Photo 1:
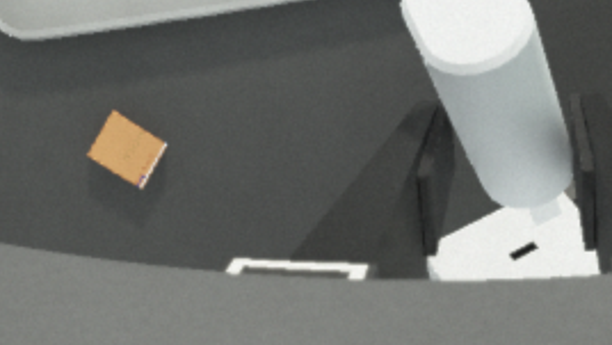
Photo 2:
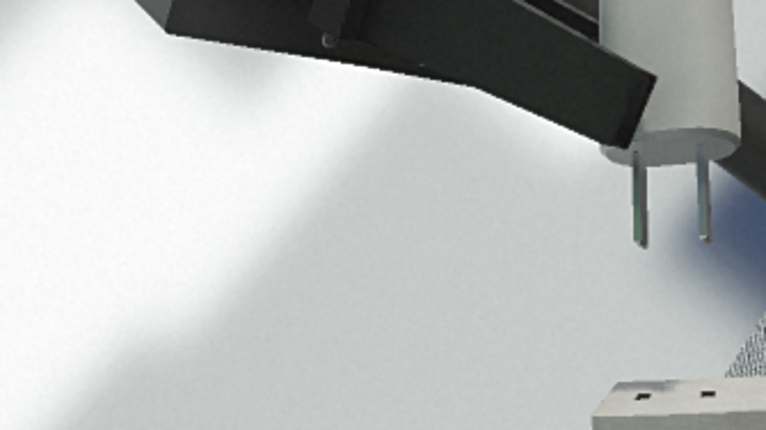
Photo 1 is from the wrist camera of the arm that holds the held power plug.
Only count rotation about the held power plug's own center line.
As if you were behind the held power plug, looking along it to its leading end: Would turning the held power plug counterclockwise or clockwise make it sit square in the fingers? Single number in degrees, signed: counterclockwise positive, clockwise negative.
-23
